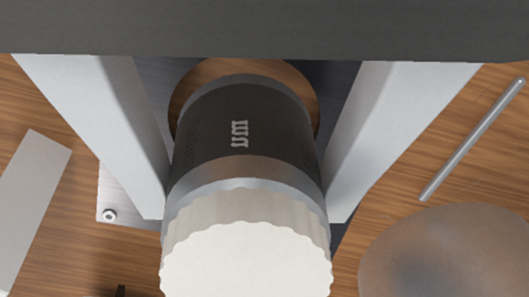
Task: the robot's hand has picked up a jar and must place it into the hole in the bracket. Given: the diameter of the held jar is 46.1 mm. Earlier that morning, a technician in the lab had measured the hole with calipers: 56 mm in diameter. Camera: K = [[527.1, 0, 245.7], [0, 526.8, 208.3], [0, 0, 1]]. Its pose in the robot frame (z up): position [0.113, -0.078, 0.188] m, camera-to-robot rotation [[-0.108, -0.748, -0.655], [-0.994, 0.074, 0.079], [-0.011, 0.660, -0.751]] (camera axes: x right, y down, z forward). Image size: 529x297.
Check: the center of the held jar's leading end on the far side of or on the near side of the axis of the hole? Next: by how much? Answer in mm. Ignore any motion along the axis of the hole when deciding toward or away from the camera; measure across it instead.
3 mm to the near side

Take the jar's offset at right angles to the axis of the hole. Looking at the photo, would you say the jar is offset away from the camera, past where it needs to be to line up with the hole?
No

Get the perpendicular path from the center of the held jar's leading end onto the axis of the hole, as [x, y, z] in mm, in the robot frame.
[-3.4, 0.7, 0.0]

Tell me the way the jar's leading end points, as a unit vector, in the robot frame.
[0.02, 0.02, -1.00]

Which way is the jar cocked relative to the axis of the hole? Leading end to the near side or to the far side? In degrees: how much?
1° to the near side

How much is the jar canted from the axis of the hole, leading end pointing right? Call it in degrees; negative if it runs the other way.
-1

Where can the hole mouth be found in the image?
(243, 122)

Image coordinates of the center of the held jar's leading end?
(244, 130)

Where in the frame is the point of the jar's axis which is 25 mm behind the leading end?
(244, 175)

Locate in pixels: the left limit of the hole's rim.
(167, 120)

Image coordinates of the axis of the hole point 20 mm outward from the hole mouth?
(243, 154)

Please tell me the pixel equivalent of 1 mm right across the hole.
2.7

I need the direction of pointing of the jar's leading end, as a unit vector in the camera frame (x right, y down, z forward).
[-0.01, -0.67, 0.74]

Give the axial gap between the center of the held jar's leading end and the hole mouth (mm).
11

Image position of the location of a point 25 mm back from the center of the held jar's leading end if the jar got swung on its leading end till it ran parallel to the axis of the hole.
(243, 174)

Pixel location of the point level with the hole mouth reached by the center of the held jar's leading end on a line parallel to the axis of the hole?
(244, 114)

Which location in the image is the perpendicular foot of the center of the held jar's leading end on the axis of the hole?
(243, 138)
